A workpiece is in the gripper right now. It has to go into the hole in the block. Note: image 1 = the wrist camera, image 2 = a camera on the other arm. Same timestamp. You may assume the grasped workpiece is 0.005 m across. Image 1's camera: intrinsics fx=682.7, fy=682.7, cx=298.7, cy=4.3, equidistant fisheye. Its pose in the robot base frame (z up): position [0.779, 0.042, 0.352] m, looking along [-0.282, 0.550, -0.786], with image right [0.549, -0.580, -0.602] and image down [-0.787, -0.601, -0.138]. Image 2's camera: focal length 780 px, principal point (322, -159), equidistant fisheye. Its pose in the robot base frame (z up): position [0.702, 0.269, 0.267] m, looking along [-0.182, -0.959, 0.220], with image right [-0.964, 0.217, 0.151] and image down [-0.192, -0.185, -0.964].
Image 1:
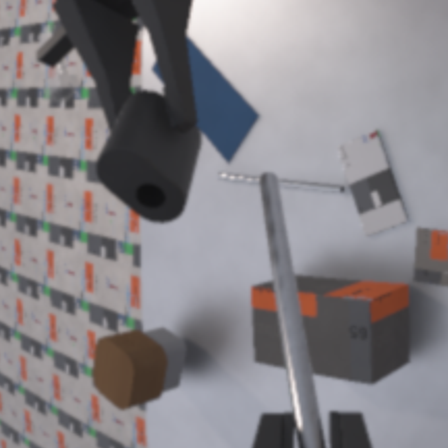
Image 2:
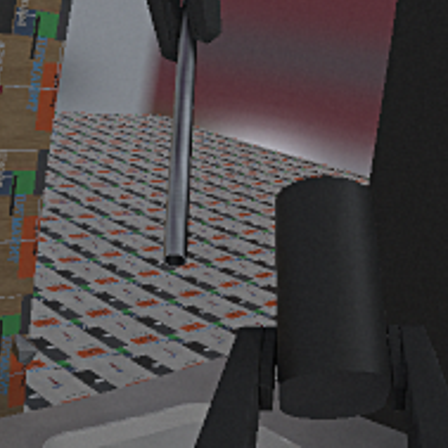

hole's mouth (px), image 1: (150, 196)
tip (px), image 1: (268, 179)
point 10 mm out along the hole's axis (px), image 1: (143, 217)
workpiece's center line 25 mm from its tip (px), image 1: (278, 244)
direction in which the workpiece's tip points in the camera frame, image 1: [-0.13, -0.41, 0.90]
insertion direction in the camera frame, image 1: [0.01, -0.33, 0.94]
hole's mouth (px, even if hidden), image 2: (322, 225)
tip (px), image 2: (175, 260)
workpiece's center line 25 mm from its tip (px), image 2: (179, 171)
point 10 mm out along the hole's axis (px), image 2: (319, 181)
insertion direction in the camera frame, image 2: [0.05, 0.54, -0.84]
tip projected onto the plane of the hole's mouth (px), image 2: (174, 265)
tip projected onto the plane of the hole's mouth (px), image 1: (268, 177)

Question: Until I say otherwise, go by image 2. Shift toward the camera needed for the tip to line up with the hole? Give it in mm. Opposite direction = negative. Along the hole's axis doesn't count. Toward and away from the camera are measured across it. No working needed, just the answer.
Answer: 19

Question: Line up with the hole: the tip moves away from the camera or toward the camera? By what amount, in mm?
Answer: 19 mm toward

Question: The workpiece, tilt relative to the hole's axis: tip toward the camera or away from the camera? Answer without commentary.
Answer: toward

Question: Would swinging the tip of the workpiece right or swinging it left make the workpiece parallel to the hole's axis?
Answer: left

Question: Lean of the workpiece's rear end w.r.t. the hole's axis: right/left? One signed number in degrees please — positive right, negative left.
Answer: -2
